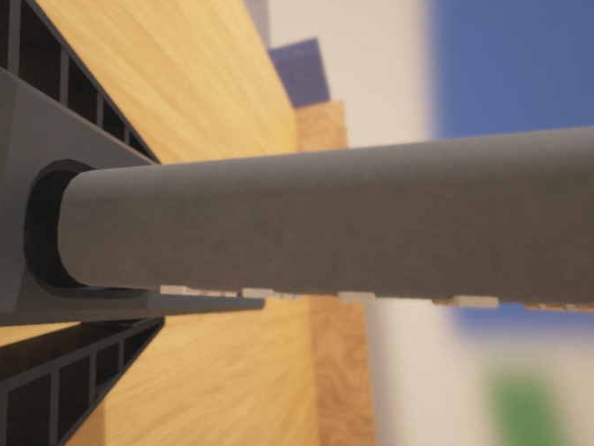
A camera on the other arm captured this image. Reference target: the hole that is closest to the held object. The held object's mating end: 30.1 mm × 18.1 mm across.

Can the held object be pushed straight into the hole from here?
Yes. It's lined up and straight, so slide it straight in.
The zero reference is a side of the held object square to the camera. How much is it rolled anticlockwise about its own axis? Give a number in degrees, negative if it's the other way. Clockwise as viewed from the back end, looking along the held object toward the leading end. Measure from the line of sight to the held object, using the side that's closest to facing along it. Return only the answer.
-10.0
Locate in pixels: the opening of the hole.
[107, 236]
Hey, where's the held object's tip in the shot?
[120, 236]
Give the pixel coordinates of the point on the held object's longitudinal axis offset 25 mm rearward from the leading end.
[253, 234]
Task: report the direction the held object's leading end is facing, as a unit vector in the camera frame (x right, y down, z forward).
[-0.94, 0.01, 0.33]
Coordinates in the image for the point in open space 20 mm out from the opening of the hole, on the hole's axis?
[207, 234]
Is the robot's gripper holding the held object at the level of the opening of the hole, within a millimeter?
No
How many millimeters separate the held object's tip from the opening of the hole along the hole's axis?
2.9 mm
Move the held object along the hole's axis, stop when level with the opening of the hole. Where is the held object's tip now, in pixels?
[107, 236]
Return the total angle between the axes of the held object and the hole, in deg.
0.0
